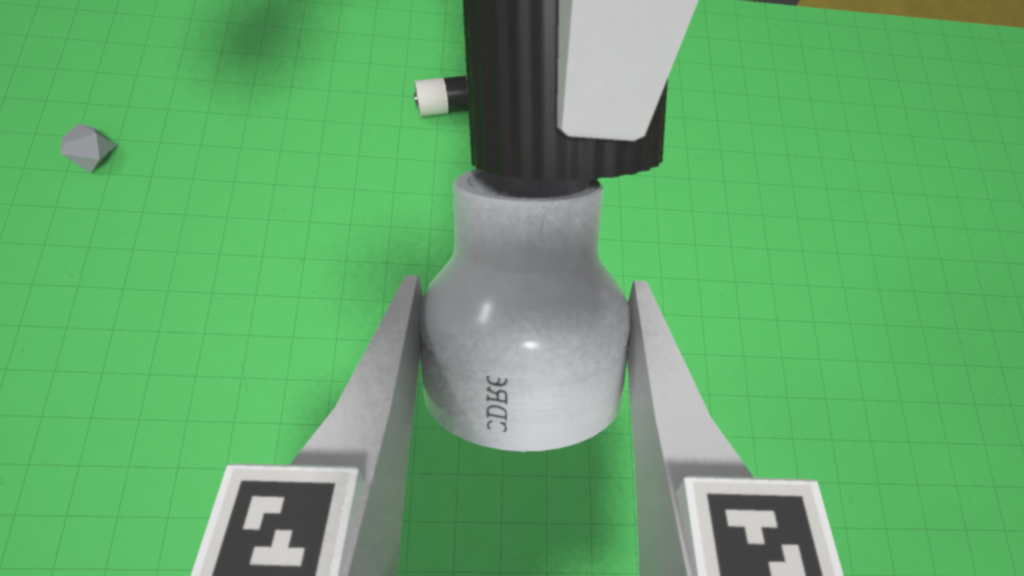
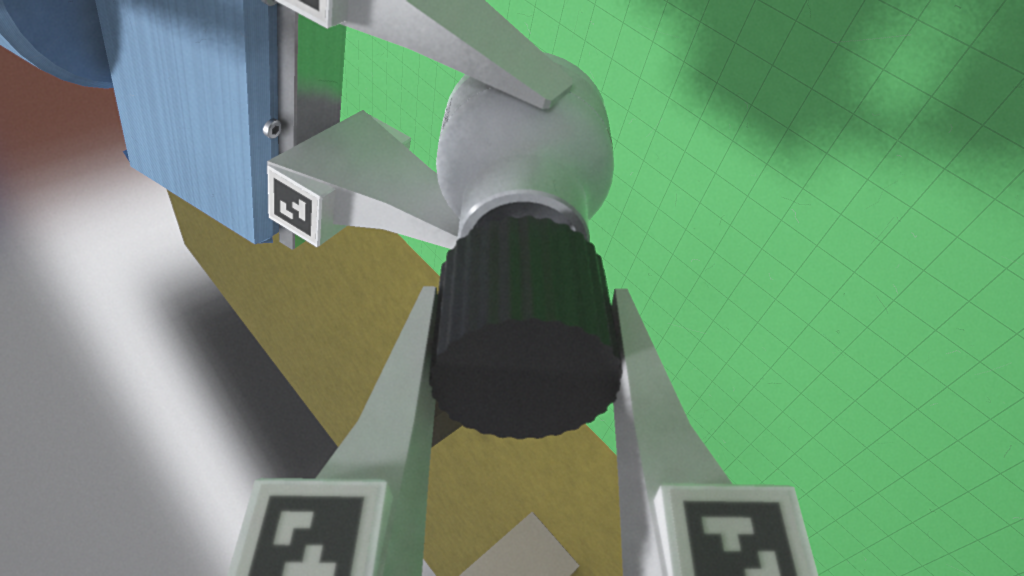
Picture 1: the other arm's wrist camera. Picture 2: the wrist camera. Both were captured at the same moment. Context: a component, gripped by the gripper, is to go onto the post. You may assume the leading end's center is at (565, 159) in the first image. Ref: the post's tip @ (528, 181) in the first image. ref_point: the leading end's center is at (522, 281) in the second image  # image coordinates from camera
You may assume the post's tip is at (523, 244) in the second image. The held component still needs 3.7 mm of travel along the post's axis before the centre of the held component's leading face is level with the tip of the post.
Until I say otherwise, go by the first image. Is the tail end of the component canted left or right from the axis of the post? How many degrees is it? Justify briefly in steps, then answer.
Leading end at (565, 159)
10 mm back along its center line: (566, 100)
If it were straight, that would be at (568, 101)
The difference has a component of 2.6 px left
At about 5.85 px/mm, that's 2.6 / 5.85 = 0.4 mm
Its tail end leans asin(0.4 / 10) = 2° that way, so its leading end points right
So: Left, 2 deg
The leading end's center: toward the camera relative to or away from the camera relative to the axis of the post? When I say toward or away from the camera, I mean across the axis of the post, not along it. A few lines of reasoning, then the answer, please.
The first image: leading end at (565, 159), post at (528, 181)
The second image: leading end at (522, 281), post at (523, 244)
Let g be the gap along the axis, d the offset away from the first image's camera, and s the offset to the right in the first image
s ≈ 6.6 mm
In the first image it looks 4.0 mm out along the axis: 0.97 g + 0.25 d - 0.01 s = 4.0
In the second image it looks -0.1 mm across the axis (right is positive): 0.96 d - 0.28 s = -0.1
Solving: g = 3.7 mm, d = 1.8 mm
So: Away
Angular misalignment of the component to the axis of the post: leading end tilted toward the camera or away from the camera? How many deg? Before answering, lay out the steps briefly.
Leading end at (565, 159)
10 mm back along its center line: (566, 100)
If it were straight, that would be at (568, 101)
The difference has a component of 0.2 px away from the camera
At about 0.8 px/mm, that's 0.2 / 0.8 = 0.2 mm
Its tail end leans asin(0.2 / 10) = 1° that way, so its leading end points toward the camera
So: Toward, 1 deg
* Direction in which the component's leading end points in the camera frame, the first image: [0.02, 0.92, 0.38]
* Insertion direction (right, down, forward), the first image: [-0.02, 0.91, 0.41]
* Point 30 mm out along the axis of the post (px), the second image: (521, 363)
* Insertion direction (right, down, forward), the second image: [0.02, -0.71, 0.70]
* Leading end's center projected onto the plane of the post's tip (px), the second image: (522, 269)
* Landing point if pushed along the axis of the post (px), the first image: (564, 179)
